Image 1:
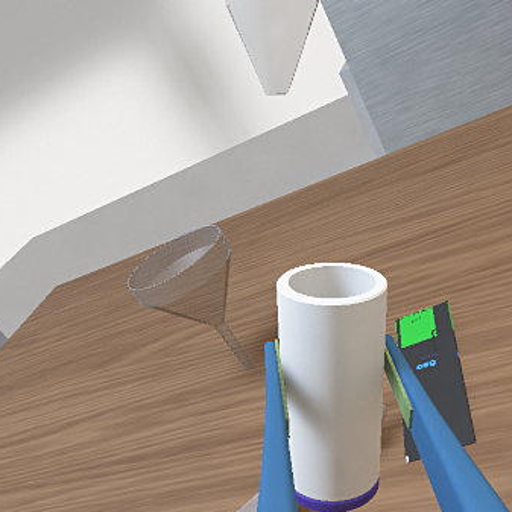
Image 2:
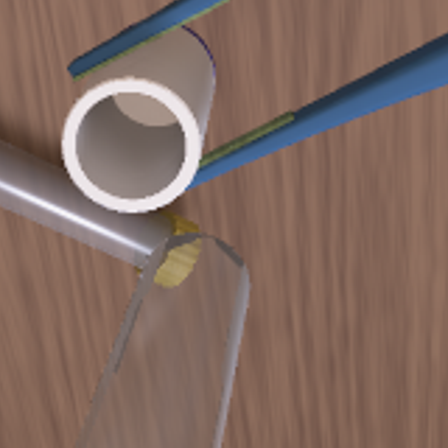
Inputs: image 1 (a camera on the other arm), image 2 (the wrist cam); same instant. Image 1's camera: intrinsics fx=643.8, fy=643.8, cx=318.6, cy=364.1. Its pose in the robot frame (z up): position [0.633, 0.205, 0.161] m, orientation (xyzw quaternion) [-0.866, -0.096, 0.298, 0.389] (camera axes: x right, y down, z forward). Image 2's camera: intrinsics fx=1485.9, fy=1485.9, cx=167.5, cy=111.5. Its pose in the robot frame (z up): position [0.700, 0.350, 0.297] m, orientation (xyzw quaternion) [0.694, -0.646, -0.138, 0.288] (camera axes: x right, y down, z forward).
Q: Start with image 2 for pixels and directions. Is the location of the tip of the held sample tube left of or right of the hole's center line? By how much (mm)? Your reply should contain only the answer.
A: right, 15 mm

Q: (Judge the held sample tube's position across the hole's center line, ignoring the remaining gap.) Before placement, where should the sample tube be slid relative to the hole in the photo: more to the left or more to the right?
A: It should be slid more to the left.

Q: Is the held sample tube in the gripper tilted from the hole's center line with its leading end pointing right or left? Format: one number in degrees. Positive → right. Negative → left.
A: 2

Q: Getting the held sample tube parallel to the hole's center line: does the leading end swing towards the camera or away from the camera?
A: away

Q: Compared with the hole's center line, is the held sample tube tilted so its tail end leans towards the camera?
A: no
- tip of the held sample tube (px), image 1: (276, 94)
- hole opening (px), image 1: (332, 281)
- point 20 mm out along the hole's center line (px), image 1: (331, 185)
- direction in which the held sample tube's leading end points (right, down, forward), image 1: [0.02, 0.90, 0.44]
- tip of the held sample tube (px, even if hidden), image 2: (205, 248)
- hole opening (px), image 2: (130, 146)
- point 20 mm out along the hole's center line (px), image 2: (117, 180)
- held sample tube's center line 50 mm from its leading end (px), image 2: (158, 413)
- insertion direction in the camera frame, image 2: [0.08, -0.24, 0.97]
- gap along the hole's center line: 38 mm
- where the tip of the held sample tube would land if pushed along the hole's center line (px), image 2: (217, 173)
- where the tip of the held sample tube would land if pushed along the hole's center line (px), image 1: (285, 304)

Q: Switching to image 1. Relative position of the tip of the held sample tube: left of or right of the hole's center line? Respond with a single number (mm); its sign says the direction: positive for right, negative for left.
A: -10

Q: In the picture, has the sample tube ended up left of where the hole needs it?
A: Yes
